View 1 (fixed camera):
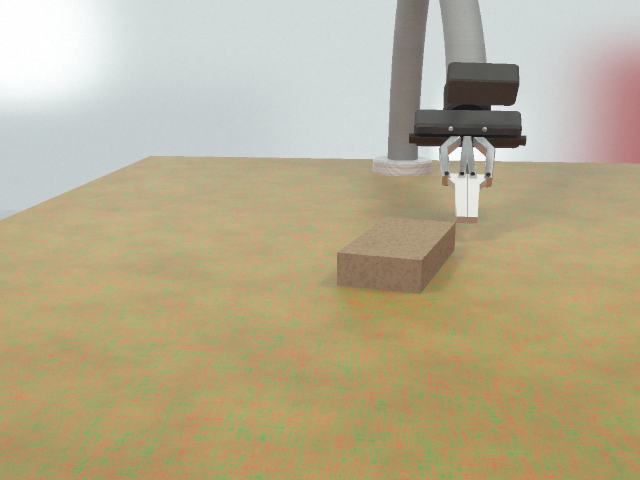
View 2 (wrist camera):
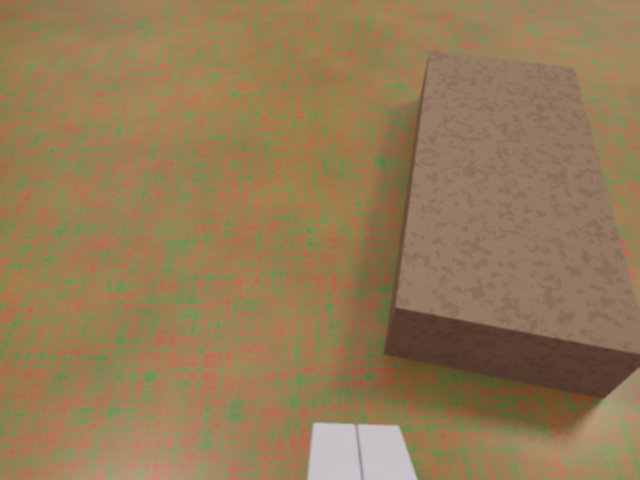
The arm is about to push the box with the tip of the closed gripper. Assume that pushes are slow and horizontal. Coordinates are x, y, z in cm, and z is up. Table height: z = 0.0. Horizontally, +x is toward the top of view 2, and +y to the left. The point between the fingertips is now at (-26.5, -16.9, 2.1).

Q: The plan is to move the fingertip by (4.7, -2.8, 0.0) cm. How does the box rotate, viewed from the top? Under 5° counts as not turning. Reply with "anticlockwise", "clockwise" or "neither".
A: neither
